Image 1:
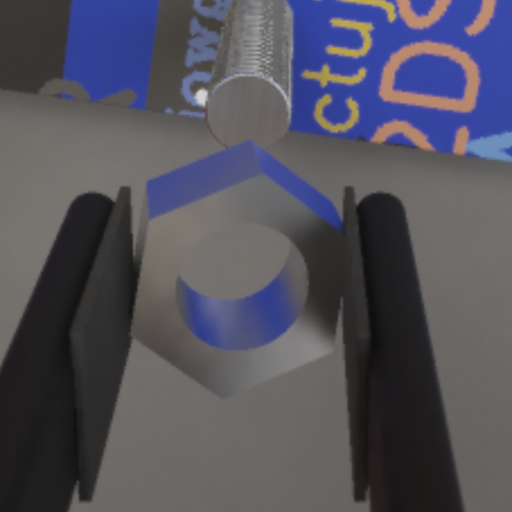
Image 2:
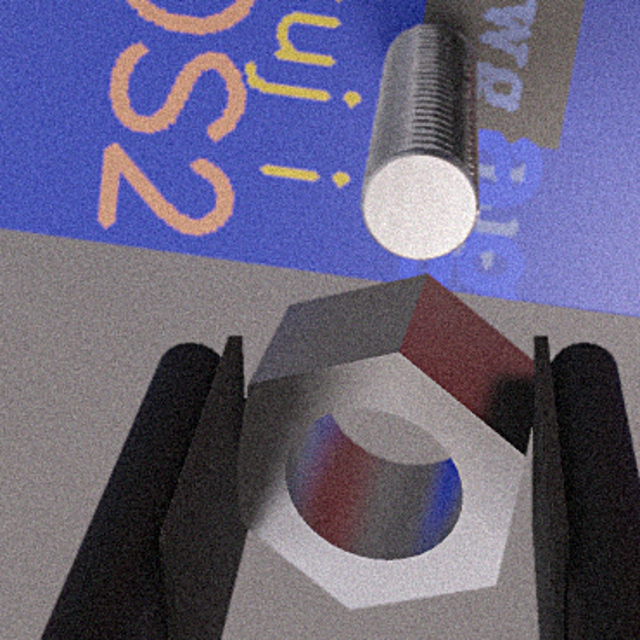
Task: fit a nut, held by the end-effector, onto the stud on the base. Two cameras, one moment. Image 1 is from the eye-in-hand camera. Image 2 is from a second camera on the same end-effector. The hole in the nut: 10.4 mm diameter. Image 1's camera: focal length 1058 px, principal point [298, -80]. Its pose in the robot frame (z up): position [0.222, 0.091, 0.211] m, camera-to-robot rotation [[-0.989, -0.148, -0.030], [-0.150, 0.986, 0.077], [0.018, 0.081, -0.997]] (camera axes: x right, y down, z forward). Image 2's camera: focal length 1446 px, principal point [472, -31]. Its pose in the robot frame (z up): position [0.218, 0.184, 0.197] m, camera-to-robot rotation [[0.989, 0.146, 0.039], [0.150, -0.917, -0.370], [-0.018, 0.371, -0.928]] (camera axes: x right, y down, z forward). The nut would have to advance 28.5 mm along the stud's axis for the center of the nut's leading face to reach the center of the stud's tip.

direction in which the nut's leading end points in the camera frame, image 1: [-0.17, -0.12, 0.98]
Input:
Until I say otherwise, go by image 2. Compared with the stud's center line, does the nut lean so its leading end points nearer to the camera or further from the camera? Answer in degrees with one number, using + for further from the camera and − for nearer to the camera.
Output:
-5.9
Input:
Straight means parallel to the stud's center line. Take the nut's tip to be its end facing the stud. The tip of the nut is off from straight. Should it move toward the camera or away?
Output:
away
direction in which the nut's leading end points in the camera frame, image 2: [0.17, -0.33, 0.93]
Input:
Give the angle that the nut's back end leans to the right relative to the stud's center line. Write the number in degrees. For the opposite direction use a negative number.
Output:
-9.3
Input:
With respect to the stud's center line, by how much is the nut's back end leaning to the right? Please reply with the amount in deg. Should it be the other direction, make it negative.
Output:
-9.3
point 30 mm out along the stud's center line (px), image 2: [403, 408]
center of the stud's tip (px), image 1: [247, 114]
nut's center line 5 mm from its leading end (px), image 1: [237, 267]
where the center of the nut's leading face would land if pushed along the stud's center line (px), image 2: [420, 207]
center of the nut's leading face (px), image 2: [405, 395]
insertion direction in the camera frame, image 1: [0.00, -0.21, 0.98]
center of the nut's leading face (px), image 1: [231, 242]
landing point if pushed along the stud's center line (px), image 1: [247, 114]
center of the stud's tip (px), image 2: [420, 207]
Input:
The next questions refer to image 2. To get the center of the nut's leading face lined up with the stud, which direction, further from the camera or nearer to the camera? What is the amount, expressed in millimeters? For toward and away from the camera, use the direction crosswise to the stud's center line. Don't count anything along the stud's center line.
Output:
0.0 mm
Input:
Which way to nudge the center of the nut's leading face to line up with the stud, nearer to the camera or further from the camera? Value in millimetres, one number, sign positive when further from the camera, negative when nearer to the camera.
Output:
0.0
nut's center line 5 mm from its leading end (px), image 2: [387, 446]
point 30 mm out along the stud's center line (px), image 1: [230, 251]
